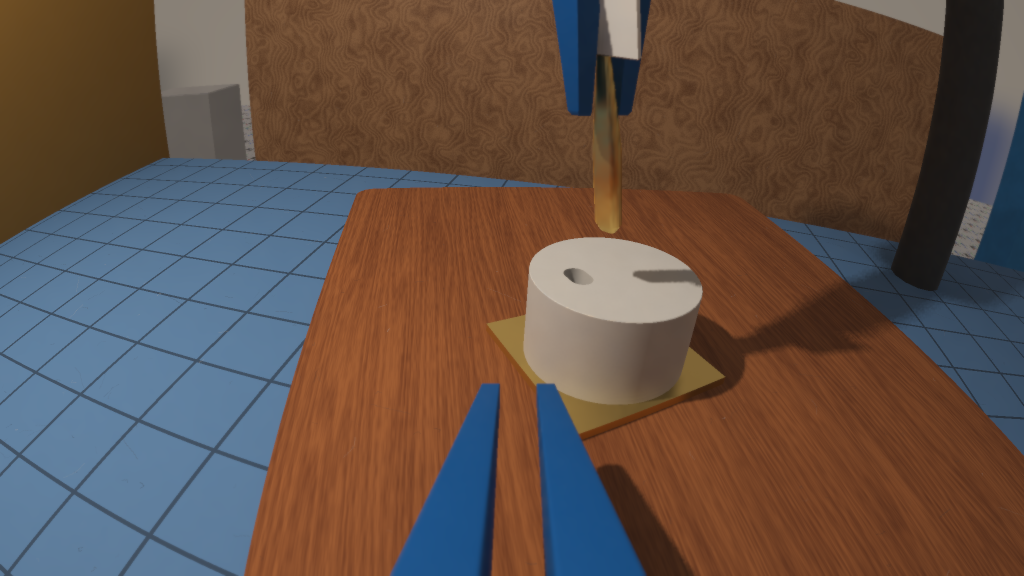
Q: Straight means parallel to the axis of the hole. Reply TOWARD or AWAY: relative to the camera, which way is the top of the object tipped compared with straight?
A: TOWARD

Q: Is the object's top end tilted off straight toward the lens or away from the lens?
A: Toward the lens, 11 degrees.

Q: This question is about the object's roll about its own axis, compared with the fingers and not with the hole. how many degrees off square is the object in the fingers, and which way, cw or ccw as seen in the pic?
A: 24° ccw

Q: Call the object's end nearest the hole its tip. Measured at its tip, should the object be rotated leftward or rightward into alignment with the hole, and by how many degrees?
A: Leftward, 7°

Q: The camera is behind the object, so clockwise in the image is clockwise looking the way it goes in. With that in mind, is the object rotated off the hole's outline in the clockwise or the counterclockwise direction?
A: It's rotated off in the counterclockwise direction.

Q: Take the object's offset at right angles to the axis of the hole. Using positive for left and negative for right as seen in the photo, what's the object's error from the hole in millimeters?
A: -10.7 mm

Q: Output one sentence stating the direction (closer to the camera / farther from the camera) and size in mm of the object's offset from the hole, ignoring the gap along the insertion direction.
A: The object is 1.8 mm closer to the camera.
